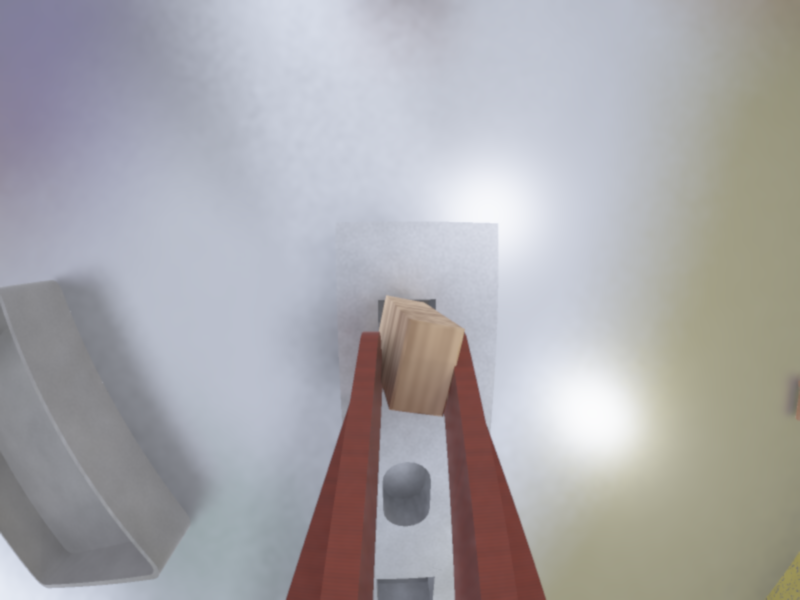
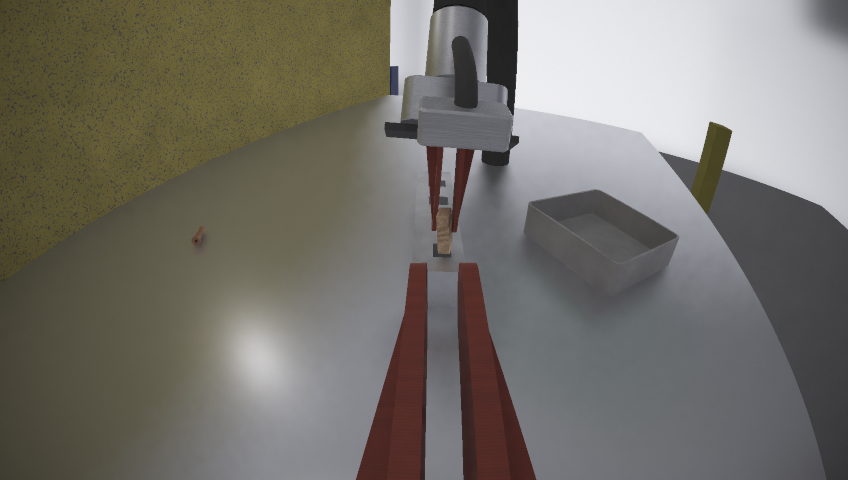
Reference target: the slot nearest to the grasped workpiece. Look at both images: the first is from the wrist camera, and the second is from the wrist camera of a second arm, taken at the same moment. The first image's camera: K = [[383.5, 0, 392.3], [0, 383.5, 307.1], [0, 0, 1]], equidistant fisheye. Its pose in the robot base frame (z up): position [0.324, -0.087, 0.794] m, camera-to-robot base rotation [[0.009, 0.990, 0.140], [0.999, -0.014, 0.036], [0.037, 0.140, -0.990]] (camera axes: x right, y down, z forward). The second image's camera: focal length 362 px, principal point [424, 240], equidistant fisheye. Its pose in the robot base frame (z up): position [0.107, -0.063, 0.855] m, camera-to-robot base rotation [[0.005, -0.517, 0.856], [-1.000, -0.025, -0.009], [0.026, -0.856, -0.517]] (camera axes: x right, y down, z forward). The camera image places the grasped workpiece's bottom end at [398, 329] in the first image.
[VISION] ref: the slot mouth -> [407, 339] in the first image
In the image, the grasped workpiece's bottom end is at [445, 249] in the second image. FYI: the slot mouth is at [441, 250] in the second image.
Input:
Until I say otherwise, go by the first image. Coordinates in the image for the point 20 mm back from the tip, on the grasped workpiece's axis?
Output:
[413, 351]
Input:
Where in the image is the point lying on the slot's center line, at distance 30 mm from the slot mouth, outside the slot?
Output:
[420, 379]
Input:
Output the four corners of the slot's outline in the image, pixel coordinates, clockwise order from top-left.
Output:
[377, 299], [436, 299], [435, 377], [379, 379]
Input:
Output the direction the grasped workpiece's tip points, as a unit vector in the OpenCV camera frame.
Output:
[-0.12, -0.14, 0.98]
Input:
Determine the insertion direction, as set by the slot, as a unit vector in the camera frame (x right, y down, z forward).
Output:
[-0.04, -0.14, 0.99]
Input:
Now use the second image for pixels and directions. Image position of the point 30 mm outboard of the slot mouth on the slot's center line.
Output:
[444, 216]
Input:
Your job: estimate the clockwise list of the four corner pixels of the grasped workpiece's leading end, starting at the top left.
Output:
[441, 243], [451, 244], [449, 254], [438, 253]
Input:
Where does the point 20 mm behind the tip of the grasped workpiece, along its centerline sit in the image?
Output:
[444, 226]
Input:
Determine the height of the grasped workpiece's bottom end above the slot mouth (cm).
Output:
0.33 cm
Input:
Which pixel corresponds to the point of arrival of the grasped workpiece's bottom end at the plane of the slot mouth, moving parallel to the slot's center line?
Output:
[445, 252]
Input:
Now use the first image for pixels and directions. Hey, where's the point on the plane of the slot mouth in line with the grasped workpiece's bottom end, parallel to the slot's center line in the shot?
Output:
[397, 326]
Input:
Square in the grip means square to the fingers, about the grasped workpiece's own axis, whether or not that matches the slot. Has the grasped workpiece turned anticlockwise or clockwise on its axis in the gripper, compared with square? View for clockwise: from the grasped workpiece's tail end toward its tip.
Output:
Clockwise
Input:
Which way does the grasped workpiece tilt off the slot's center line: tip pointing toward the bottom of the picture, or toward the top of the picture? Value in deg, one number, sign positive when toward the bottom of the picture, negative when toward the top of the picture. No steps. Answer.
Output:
0
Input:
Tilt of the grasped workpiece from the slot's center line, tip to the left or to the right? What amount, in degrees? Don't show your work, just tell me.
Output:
Left, 5°
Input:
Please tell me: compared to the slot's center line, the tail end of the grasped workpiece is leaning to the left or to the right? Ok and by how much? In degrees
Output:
Right, 5°
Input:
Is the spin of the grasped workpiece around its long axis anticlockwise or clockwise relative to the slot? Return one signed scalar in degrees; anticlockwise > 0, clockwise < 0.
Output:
-12
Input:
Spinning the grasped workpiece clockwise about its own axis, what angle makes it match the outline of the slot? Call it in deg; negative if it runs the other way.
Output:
-12
